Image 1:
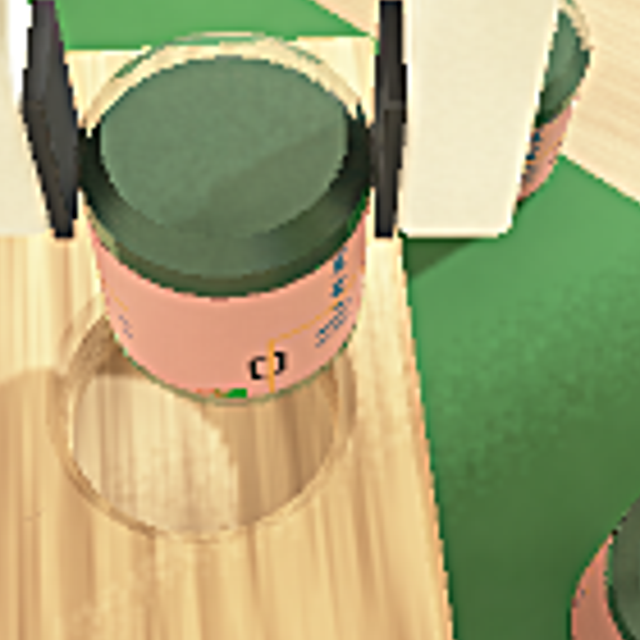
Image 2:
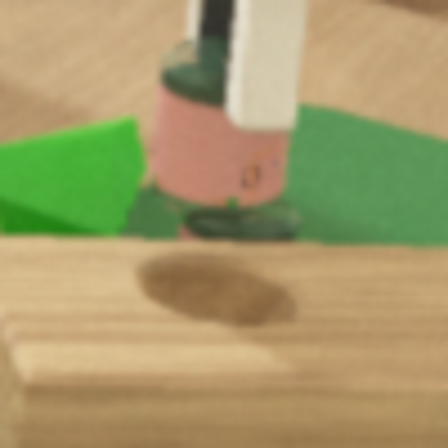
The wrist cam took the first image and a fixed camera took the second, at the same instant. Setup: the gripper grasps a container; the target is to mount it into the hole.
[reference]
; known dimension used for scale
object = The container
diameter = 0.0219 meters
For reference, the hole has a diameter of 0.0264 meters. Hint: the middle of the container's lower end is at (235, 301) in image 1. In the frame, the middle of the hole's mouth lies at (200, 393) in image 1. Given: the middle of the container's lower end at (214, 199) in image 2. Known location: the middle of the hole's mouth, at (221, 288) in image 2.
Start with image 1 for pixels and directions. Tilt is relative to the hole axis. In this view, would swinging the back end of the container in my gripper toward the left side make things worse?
Yes
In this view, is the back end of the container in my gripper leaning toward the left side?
Yes
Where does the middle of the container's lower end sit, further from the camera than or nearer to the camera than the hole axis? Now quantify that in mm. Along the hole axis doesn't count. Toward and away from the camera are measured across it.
Further, 2 mm
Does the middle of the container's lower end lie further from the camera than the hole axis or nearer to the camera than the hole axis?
Further
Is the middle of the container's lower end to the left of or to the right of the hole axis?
Right
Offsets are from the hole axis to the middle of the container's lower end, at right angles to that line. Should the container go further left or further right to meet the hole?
left
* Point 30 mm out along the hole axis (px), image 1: (191, 243)
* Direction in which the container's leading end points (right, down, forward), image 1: [0.01, 0.50, 0.87]
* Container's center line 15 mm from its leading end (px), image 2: (222, 115)
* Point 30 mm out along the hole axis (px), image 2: (247, 119)
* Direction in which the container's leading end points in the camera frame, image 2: [-0.06, 0.94, 0.34]
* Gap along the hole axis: 15 mm
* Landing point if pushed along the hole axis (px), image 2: (201, 279)
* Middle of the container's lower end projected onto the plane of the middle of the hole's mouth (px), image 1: (235, 368)
